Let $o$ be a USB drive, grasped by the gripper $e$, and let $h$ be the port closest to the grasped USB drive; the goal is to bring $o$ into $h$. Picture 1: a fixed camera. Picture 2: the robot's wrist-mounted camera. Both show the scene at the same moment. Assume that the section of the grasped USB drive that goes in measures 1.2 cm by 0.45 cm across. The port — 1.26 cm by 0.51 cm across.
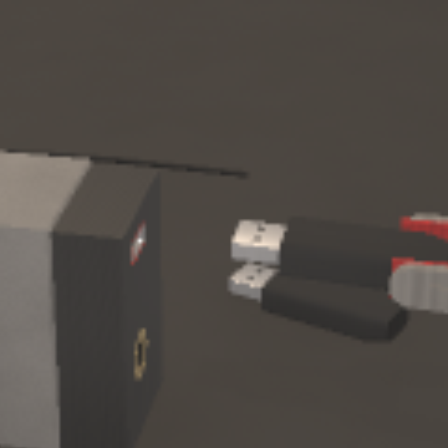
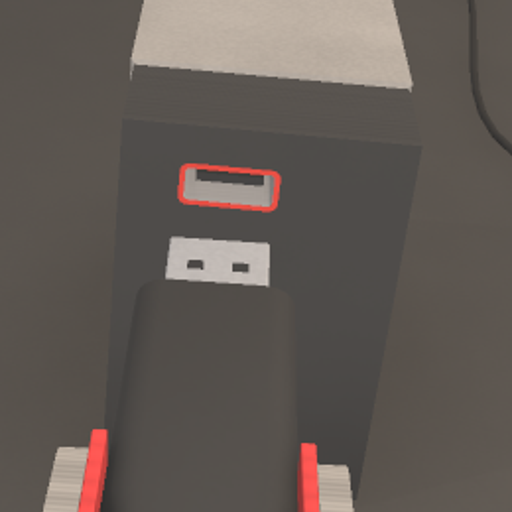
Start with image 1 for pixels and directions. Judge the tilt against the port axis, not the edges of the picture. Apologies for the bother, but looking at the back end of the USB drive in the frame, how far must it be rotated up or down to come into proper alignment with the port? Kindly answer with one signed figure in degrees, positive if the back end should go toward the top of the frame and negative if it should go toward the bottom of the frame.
+2°
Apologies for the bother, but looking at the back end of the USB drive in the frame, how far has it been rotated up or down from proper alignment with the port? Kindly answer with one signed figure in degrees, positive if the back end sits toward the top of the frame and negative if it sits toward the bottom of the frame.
-2°
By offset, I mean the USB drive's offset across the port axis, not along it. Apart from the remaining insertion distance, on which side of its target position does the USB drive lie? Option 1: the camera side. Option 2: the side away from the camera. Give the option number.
1
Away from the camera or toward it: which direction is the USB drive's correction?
Away from the camera.
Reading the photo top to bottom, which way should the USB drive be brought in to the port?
Toward the bottom
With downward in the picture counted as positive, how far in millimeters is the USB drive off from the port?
-3.7 mm
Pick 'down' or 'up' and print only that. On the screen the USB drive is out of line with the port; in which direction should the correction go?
down
